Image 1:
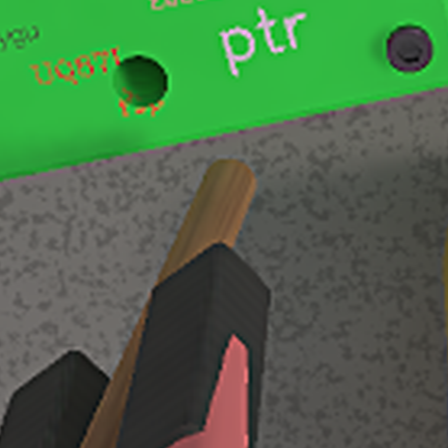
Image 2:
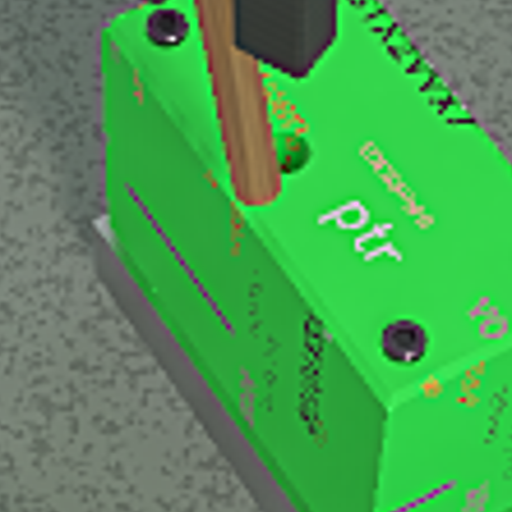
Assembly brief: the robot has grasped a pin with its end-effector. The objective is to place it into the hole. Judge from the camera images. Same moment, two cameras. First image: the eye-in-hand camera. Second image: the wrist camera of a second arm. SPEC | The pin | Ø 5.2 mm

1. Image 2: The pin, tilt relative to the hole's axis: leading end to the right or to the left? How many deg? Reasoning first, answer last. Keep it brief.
Leading end at (257, 189)
20 mm back along its center line: (232, 58)
If it were straight, that would be at (263, 71)
The difference has a component of 31.8 px to the left
At about 10.12 px/mm, that's 31.8 / 10.12 = 3.1 mm
Its rear end leans asin(3.1 / 20) = 9° that way, so its leading end points to the right
=> 9° right
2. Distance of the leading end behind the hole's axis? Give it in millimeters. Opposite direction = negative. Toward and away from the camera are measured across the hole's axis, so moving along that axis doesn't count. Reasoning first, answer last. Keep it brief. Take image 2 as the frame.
Image 2: leading end at (257, 189), hole at (284, 152)
Image 1: leading end at (231, 179), hole at (140, 81)
Let g be the gap along the axis, d the offset away from image 2's camera, and s the offset to the right in image 2
s ≈ -2.7 mm
In image 2 it looks -4.1 mm out along the axis: 0.6 g + 0.8 d + 0.01 s = -4.1
In image 1 it looks 11.8 mm across the axis (right is positive): -1.0 d - 0.04 s = 11.8
Solving: g = 8.8 mm, d = -11.7 mm
=> -11.7
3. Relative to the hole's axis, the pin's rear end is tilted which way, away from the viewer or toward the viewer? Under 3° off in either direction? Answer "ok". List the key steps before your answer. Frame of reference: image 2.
If it were straight, the pin would be seen about 36° from end-on
It's seen about 42° from end-on
Its rear end leans 42 - 36 = 6° away from the viewer, so its leading end points toward the viewer
=> away
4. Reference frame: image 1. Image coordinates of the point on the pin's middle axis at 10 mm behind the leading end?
(206, 236)
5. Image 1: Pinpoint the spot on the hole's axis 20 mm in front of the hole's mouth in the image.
(107, 164)
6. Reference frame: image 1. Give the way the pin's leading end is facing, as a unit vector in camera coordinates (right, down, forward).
[0.14, -0.49, 0.86]
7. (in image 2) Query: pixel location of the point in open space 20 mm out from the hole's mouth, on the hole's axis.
(291, 38)
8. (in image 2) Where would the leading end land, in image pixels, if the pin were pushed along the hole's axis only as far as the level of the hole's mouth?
(255, 238)
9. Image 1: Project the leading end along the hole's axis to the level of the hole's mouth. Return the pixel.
(239, 141)
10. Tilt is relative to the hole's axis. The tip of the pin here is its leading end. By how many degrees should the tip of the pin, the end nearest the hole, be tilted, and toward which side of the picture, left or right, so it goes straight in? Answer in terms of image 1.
5° to the left
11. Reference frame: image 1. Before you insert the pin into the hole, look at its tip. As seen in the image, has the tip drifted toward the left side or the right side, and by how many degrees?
The right side, 5 degrees
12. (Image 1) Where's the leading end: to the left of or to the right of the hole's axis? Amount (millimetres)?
11.6 mm right
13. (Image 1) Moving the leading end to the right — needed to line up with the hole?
no
